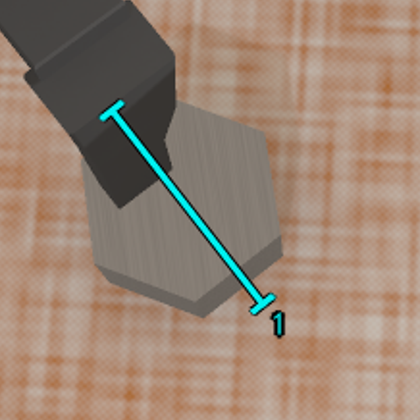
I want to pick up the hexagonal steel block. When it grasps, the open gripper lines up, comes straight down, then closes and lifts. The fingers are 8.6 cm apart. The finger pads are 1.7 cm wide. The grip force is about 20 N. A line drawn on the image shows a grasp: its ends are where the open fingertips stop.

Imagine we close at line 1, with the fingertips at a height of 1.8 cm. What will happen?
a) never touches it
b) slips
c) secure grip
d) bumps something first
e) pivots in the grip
c
